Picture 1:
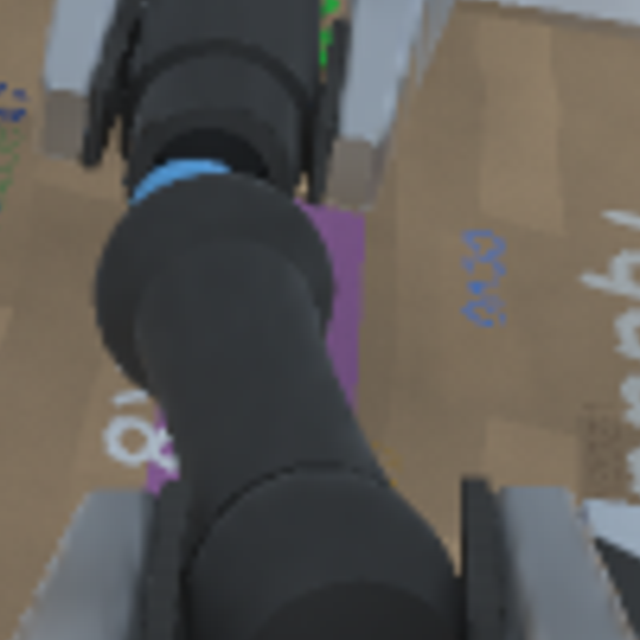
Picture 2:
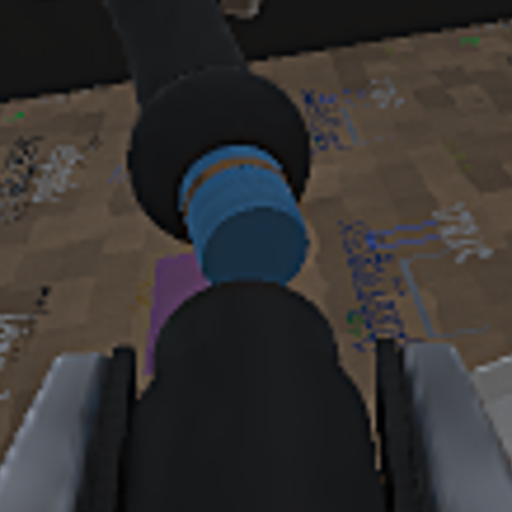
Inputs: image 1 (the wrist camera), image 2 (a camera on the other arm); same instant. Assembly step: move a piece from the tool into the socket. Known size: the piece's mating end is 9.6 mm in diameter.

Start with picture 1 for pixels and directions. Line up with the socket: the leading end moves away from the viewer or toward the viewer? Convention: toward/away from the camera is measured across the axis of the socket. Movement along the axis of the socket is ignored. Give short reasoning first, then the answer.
Picture 1: leading end at (189, 215), socket at (209, 183)
Picture 2: leading end at (255, 253), socket at (245, 359)
Let g be the gap along the axis, d the offset away from picture 1's camera, and s the offset to the right in picture 1
s ≈ -1.3 mm
In picture 1 it looks 2.7 mm out along the axis: 0.42 g + 0.91 d + 0.01 s = 2.7
In picture 2 it looks 8.6 mm out along the axis: 0.53 g - 0.85 d + 0.02 s = 8.6
Solving: g = 12.1 mm, d = -2.6 mm
Final answer: away
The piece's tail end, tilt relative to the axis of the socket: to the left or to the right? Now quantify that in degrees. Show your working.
Leading end at (189, 215)
50 mm back along its center line: (292, 523)
If it were straight, that would be at (129, 595)
The difference has a component of 150.3 px to the right
At about 17.52 px/mm, that's 150.3 / 17.52 = 8.6 mm
Its tail end leans asin(8.6 / 50) = 10° that way, so its leading end points to the left
Final answer: 10° right
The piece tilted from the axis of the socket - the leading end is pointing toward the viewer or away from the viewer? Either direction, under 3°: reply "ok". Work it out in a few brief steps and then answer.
Leading end at (189, 215)
50 mm back along its center line: (292, 523)
If it were straight, that would be at (129, 595)
The difference has a component of 83.4 px toward the viewer
At about 15.24 px/mm, that's 83.4 / 15.24 = 5.5 mm
Its tail end leans asin(5.5 / 50) = 6° that way, so its leading end points away from the viewer
Final answer: away
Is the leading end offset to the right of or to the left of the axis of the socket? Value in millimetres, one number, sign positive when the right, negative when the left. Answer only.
-1.3
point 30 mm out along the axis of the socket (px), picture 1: (184, 361)
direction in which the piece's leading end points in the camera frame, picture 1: [-0.17, -0.21, 0.96]
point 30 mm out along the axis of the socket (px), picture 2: (235, 186)
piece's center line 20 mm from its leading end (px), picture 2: (211, 133)
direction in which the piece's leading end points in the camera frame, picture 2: [0.21, 0.37, -0.90]
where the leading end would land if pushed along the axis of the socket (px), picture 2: (261, 329)
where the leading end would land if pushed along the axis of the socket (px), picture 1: (199, 152)
